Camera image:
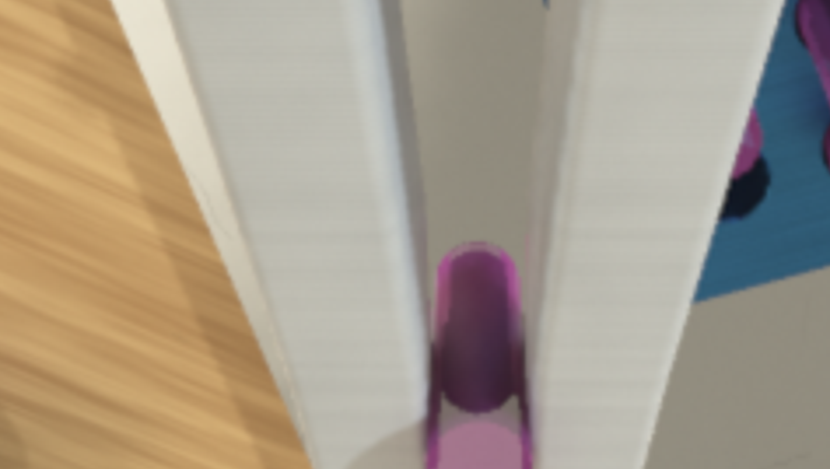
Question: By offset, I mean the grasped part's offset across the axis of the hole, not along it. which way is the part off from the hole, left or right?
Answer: left
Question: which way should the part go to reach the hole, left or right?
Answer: right
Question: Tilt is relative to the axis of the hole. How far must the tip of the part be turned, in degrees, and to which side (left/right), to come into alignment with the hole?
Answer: 2 degrees, right
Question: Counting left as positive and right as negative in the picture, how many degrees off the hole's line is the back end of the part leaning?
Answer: -2°
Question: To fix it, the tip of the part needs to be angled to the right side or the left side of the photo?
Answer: It needs to be angled to the right side.
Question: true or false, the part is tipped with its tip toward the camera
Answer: false
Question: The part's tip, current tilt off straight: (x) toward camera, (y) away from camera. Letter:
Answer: y
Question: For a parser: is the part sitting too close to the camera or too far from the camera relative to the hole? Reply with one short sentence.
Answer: It is too close to the camera.
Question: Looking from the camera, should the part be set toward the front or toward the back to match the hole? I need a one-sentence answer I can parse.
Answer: It should be set toward the back.
